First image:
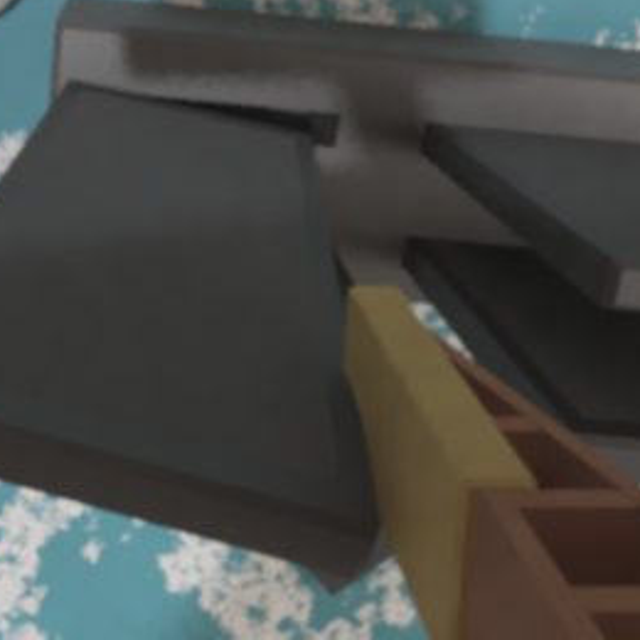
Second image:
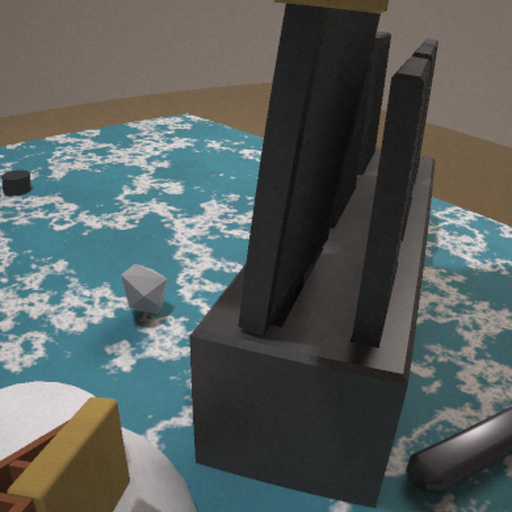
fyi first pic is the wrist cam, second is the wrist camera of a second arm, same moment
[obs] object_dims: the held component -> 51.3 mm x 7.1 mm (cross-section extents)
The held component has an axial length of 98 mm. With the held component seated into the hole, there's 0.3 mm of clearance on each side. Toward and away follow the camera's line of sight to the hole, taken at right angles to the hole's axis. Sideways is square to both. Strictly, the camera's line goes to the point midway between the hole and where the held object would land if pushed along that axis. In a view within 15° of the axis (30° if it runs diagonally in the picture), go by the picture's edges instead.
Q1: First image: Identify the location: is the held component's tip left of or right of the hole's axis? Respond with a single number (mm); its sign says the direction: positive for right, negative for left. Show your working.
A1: Leading end at (185, 120), hole at (218, 119)
Gap along the axis ≈ 3.6 mm
Pushed straight in, it lands at (183, 115)
Its miss has a component of 31.0 px left
Scale that way ≈ 4.68 px/mm
Offset = 31.0 / 4.68 = 6.6 mm
=> -6.6

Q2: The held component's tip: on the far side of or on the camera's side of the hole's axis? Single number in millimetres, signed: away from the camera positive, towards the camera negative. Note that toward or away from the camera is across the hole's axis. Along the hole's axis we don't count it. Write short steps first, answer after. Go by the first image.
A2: The first image: leading end at (185, 120), hole at (218, 119)
The second image: leading end at (287, 280), hole at (293, 280)
Let g be the gap along the axis, d the offset away from the first image's camera, and s the offset to the right in the first image
s ≈ -6.6 mm
In the first image it looks -2.5 mm out along the axis: 0.28 g + 0.96 d + 0.06 s = -2.5
In the second image it looks -0.3 mm out along the axis: 0.87 g + 0.11 d + 0.47 s = -0.3
Solving: g = 3.6 mm, d = -3.3 mm
=> -3.3

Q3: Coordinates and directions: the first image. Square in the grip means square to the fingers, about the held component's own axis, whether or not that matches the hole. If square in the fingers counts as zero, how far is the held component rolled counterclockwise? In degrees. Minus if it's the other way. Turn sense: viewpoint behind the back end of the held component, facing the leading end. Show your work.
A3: Across its leading end, its midline runs from (72, 94) to (301, 147)
Square in the fingers, that would run from (70, 114) to (304, 126)
So it's rolled about 11° clockwise
=> -11

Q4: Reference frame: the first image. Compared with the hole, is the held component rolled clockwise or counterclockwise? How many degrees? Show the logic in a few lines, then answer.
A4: Across its leading end, its midline runs from (72, 94) to (301, 147)
Matched to the hole, that would run from (70, 104) to (303, 136)
So it's rolled about 6° clockwise
=> 6° clockwise

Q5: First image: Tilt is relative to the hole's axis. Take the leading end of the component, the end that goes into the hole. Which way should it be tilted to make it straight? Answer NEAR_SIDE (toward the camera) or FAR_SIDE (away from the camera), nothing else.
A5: FAR_SIDE

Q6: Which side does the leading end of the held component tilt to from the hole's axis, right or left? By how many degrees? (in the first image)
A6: 10° right

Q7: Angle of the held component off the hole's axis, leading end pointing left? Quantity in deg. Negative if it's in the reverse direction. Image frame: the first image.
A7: -10
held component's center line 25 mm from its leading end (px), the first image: (174, 169)
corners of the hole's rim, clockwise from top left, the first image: (99, 90), (340, 113), (335, 148), (95, 125)
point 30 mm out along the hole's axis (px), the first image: (237, 163)
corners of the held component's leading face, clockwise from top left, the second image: (309, 237), (323, 242), (260, 335), (243, 328)
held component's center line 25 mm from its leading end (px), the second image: (301, 207)
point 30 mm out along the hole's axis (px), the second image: (302, 187)
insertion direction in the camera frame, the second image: [-0.11, 0.90, 0.43]
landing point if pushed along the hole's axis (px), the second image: (286, 291)

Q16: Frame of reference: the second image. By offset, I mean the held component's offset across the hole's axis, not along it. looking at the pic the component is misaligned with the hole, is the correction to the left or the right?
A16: to the right
